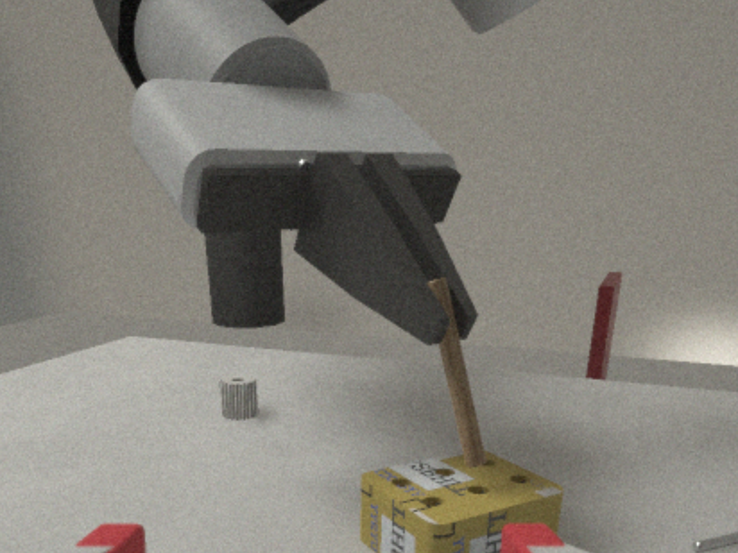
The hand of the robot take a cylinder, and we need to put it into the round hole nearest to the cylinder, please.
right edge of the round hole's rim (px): (488, 490)
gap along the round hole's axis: 9.3 mm
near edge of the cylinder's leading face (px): (475, 467)
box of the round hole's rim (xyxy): [467, 485, 488, 494]
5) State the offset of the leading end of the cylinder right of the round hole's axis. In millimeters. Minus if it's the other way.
-1.2
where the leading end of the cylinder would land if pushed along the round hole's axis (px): (474, 488)
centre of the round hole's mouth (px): (477, 490)
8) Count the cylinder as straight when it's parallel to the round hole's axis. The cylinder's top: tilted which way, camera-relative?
Away from the camera.
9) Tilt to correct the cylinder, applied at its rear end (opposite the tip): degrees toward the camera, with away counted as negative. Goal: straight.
9°
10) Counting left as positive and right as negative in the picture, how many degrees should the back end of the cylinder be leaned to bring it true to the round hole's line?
-17°
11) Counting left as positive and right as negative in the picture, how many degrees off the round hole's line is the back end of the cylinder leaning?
17°
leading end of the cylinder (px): (476, 464)
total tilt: 19°
